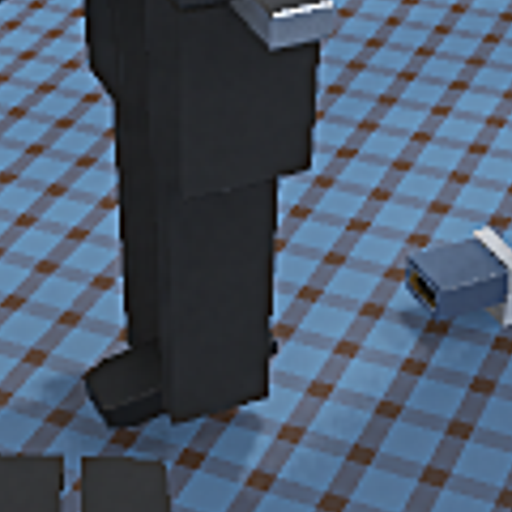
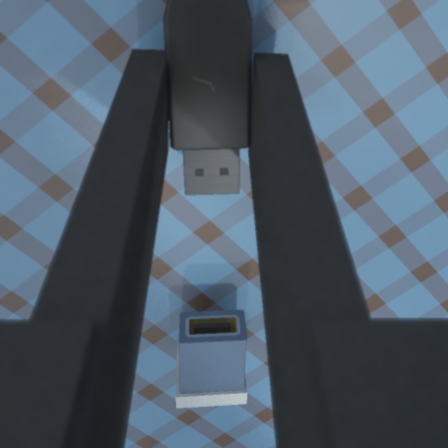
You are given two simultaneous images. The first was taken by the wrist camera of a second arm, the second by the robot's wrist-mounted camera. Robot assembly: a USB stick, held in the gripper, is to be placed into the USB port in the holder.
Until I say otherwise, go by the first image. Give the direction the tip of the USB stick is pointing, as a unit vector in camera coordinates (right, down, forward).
[0.90, -0.39, 0.17]
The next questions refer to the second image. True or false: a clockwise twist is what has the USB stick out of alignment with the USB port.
True
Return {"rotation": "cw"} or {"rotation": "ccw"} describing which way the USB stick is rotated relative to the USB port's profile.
{"rotation": "cw"}
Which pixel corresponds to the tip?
(212, 190)
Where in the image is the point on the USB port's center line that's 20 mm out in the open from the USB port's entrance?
(215, 267)
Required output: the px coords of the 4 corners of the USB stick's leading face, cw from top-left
(185, 185), (239, 184), (240, 194), (184, 196)
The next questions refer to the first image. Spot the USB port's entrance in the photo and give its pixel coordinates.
(422, 288)
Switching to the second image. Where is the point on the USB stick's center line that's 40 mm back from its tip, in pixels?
(207, 10)
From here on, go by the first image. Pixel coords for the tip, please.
(266, 332)
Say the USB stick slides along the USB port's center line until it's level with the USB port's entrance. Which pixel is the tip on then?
(425, 288)
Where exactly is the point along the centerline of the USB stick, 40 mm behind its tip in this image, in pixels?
(116, 393)
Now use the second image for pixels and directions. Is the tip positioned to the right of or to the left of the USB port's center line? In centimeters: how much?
Left, 0.1 cm
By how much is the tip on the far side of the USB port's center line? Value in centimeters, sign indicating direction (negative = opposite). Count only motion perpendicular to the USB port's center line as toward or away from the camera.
-0.1
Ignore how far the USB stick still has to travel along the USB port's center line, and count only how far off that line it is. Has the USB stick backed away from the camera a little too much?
No
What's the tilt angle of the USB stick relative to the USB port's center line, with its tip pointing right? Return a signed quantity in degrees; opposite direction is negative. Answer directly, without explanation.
3
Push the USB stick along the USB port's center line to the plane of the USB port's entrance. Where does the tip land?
(208, 329)
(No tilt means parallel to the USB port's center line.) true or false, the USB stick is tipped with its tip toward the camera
true
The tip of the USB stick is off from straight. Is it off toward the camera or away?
toward
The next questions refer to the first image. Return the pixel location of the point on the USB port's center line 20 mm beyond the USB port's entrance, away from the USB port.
(351, 308)
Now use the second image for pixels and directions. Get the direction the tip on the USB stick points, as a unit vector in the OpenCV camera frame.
[0.00, 0.94, 0.34]
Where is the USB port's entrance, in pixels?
(212, 325)
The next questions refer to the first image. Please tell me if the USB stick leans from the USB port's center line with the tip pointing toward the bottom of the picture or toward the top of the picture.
Up
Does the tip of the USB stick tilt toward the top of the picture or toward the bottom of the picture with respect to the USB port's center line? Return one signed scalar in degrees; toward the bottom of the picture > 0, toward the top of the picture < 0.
-6
